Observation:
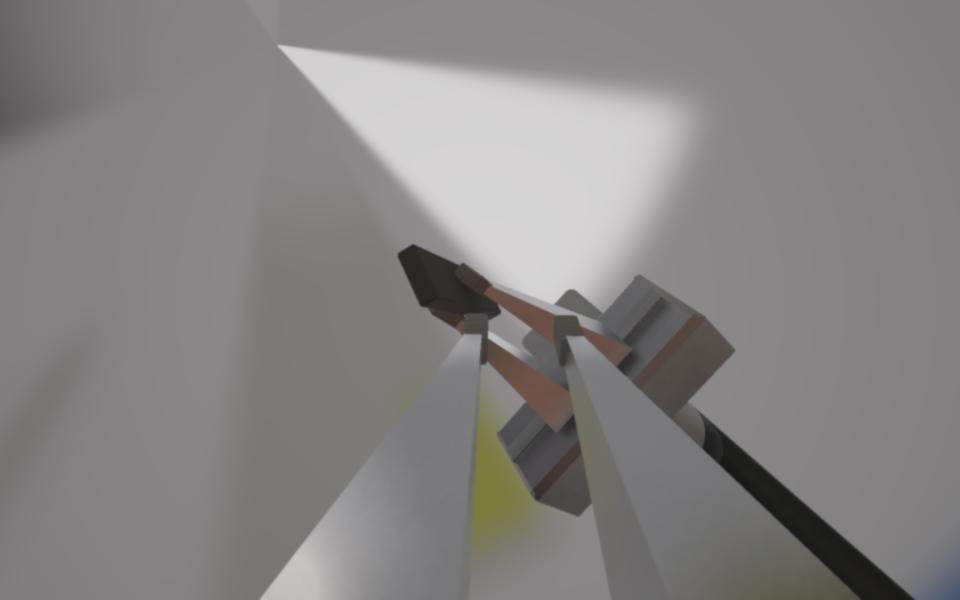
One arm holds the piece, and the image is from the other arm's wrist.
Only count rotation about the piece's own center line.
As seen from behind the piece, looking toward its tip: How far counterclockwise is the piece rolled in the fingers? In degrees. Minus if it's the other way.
21.2
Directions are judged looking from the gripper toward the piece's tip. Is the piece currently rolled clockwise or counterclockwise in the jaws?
counterclockwise
